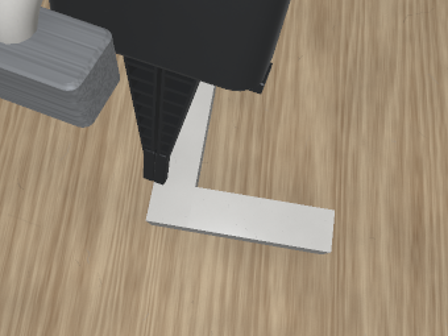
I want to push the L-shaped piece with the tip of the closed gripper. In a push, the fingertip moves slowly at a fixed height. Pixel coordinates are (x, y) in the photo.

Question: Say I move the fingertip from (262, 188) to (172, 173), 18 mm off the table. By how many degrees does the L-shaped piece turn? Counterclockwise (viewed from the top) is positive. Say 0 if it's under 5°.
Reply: 0
